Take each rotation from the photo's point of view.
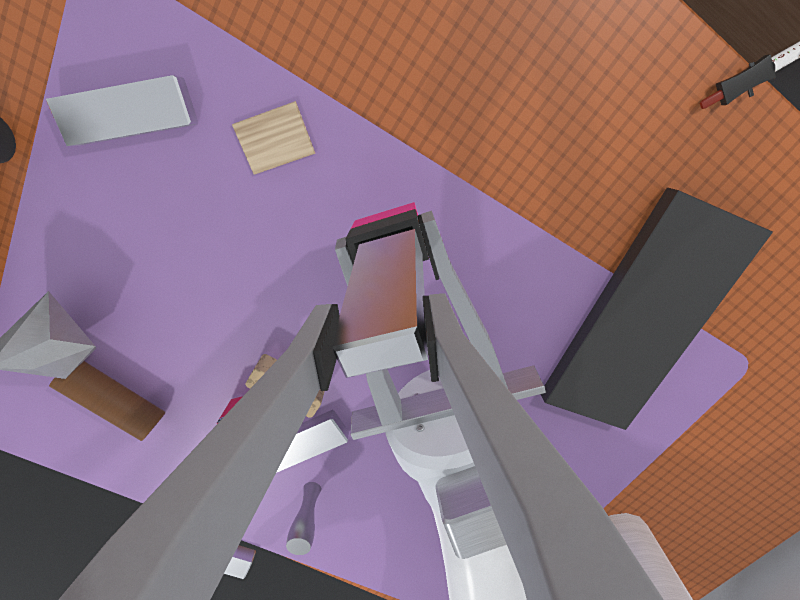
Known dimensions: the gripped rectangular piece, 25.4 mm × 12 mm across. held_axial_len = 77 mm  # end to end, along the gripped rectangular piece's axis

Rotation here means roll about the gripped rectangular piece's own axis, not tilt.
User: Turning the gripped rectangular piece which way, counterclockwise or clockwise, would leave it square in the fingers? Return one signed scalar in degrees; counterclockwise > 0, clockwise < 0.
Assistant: -11
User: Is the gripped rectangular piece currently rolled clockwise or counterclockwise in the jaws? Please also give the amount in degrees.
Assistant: 11 deg counterclockwise
